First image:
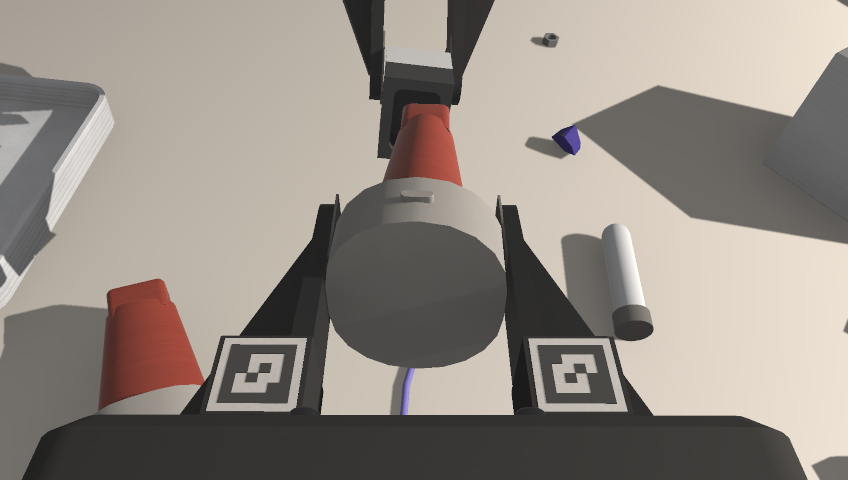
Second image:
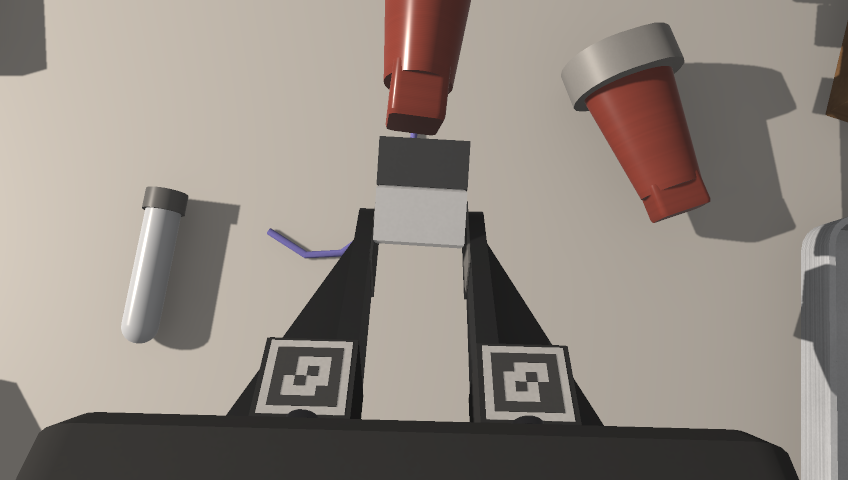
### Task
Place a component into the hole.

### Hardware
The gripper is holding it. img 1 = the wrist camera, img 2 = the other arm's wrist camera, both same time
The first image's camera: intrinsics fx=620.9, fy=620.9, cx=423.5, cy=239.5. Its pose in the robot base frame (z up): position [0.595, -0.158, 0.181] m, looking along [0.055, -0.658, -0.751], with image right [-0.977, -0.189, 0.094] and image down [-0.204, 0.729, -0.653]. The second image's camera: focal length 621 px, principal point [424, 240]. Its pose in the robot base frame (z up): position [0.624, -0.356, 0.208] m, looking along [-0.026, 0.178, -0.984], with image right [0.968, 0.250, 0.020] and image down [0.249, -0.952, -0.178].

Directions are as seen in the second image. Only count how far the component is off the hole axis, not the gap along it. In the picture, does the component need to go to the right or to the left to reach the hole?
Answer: It needs to go to the right.

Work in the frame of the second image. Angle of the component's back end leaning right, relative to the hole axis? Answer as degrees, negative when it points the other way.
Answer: 3

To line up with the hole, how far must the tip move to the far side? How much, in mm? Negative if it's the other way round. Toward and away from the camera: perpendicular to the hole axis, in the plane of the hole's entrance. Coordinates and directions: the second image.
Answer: -0.4

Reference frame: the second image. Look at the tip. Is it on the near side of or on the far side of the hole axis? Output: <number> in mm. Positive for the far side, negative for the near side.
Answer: 0.4

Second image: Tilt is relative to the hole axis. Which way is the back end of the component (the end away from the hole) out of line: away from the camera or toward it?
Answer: Away from the camera

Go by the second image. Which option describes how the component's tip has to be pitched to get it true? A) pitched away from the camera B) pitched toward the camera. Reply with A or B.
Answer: A

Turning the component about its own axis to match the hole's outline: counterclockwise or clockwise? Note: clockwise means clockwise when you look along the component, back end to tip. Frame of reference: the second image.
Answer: clockwise

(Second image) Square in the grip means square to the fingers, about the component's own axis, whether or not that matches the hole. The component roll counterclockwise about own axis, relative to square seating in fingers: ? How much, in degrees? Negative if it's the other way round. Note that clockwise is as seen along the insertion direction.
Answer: 0
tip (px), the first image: [426, 133]
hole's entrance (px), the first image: [414, 122]
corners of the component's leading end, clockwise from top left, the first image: [403, 103], [448, 104], [446, 161], [404, 160]
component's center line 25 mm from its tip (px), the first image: [423, 182]
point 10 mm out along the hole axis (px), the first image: [414, 139]
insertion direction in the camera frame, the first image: [-0.02, -0.63, 0.78]
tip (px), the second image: [413, 124]
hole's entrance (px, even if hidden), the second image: [426, 147]
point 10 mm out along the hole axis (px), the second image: [428, 107]
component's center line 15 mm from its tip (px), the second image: [420, 65]
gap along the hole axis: 5.5 mm
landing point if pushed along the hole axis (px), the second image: [412, 147]
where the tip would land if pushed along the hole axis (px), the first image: [425, 124]
